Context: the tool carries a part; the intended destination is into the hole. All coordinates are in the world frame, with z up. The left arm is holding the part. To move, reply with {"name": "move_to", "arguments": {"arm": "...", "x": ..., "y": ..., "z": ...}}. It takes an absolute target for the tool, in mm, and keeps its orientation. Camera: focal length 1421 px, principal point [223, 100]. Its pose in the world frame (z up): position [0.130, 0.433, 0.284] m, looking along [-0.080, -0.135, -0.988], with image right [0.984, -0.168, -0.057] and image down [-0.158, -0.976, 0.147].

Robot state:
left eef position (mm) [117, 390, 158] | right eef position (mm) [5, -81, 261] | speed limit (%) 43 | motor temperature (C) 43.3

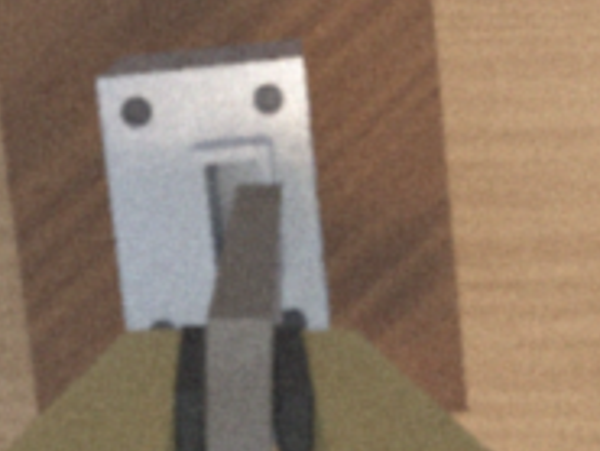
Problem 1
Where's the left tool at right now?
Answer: [117, 390, 158]
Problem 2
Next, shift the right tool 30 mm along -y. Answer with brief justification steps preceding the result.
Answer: Now at [5, -81, 261]
Move by [0, -30, 0]
x: 5 + 0 = 5
y: -81 - 30 = -111
z: 261 + 0 = 261
=> {"name": "move_to", "arguments": {"arm": "right", "x": 5, "y": -111, "z": 261}}
